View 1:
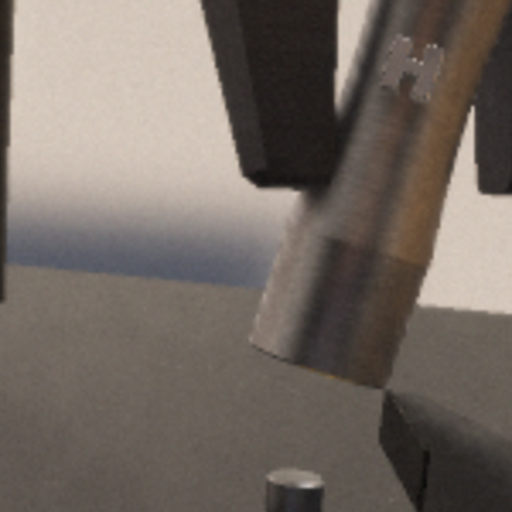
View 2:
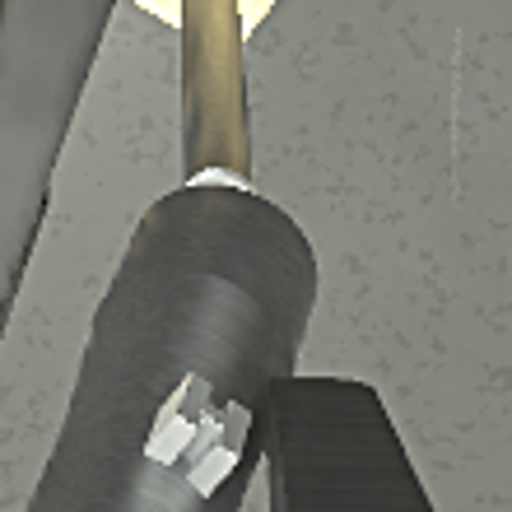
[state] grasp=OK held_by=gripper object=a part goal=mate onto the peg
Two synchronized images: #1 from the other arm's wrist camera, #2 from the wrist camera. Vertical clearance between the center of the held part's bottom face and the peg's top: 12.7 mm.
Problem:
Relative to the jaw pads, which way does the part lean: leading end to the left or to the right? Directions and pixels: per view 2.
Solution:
right
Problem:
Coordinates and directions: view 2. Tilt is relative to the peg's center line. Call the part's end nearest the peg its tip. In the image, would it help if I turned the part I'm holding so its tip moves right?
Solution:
No
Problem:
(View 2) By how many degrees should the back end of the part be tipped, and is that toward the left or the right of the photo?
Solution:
13°, toward the right.
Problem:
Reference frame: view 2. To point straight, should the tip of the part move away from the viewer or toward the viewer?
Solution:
toward
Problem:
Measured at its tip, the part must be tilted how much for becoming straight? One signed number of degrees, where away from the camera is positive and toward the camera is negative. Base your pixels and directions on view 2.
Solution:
-4°
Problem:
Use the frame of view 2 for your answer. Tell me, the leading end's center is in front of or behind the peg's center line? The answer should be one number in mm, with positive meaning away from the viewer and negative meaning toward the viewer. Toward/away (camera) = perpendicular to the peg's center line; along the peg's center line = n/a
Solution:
-2.4
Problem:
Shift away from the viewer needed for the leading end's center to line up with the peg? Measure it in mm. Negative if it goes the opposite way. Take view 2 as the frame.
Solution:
2.4
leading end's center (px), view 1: (316,365)
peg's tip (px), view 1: (296,476)
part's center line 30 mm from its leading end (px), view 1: (410,86)
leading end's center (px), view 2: (224,265)
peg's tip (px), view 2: (218,201)
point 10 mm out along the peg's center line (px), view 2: (222,270)
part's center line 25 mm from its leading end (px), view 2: (153,457)
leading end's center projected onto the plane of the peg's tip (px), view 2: (219,177)
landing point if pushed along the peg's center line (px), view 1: (305,482)
